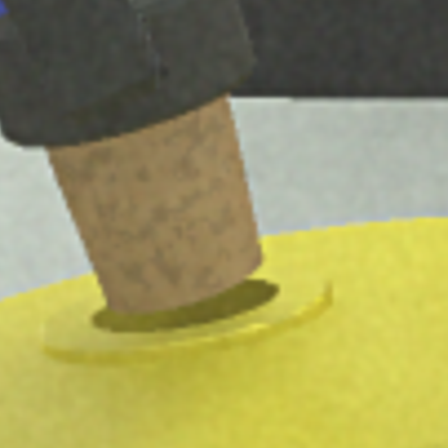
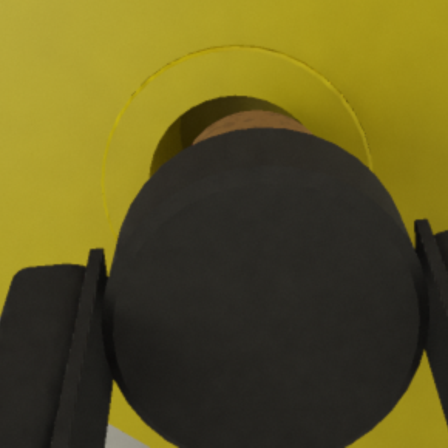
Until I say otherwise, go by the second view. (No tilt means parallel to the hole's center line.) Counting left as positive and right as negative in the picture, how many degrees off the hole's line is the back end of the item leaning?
-4°
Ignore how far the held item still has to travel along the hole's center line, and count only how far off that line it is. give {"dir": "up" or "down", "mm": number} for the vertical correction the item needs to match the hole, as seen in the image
{"dir": "down", "mm": 1}
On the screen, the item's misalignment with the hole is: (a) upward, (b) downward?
(a) upward
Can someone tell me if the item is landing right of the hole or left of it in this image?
It's landing right of it.
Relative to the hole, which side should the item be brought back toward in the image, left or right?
Left
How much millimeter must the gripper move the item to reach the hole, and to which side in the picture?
2 mm to the left
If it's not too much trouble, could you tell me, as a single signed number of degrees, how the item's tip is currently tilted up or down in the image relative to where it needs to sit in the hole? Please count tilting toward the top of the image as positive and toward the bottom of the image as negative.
+7°
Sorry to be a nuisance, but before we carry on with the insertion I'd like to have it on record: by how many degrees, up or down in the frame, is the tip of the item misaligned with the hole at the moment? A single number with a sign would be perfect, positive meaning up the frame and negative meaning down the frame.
+7°
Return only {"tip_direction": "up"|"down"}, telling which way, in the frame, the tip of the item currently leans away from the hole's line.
{"tip_direction": "up"}
